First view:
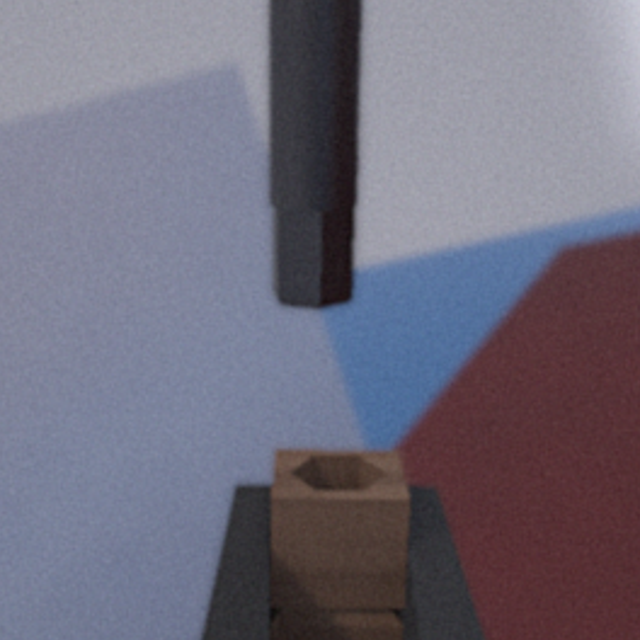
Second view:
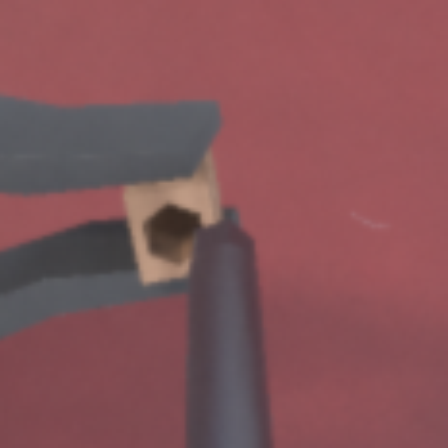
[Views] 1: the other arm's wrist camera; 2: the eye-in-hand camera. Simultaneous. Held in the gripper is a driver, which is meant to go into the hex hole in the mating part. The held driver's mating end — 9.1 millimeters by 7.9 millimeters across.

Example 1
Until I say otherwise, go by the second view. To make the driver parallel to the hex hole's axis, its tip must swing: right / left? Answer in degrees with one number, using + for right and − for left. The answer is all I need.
0
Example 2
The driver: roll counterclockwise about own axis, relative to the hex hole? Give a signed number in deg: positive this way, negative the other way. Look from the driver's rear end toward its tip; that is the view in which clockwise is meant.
-21
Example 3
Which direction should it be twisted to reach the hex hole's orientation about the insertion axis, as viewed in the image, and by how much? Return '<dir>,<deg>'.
counterclockwise,21
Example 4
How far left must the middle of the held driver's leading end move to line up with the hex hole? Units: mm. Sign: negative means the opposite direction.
+6.6
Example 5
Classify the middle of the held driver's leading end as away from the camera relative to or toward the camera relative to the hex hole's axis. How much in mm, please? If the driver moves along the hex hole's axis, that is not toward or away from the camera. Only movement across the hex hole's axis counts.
4.1 mm toward
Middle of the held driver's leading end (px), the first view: (312, 300)
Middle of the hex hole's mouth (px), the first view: (338, 472)
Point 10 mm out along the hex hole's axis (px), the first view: (340, 379)
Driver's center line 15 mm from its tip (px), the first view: (313, 152)
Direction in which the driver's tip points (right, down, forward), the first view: [-0.01, 0.95, 0.30]
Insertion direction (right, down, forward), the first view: [-0.02, 0.95, 0.30]
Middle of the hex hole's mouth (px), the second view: (174, 234)
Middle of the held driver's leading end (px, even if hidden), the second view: (222, 248)
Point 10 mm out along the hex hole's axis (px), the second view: (173, 260)
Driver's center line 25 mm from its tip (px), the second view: (224, 324)
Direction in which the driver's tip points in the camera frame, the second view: [0.00, -0.50, 0.86]
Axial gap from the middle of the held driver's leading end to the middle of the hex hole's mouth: 16.0 mm
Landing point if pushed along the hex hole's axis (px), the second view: (220, 206)
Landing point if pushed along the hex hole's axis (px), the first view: (309, 444)
